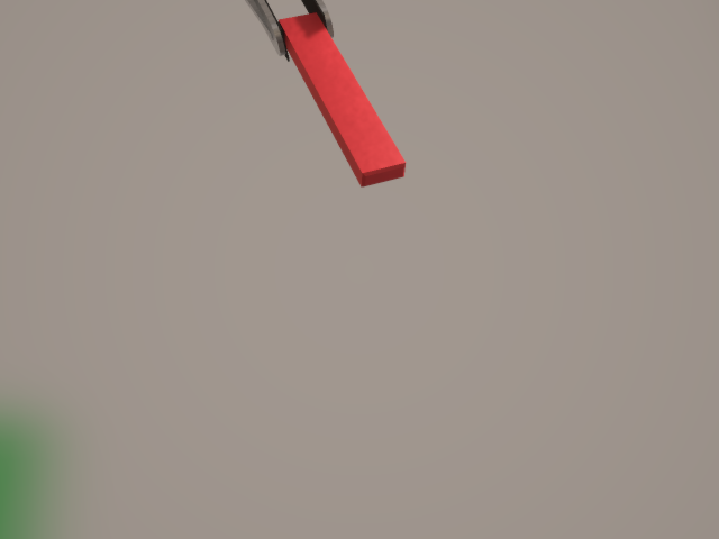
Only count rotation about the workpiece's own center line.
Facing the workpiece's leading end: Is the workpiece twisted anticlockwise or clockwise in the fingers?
clockwise
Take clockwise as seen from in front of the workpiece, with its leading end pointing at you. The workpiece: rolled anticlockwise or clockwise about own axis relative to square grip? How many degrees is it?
10 degrees clockwise
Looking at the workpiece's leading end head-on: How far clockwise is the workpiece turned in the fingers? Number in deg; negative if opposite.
10
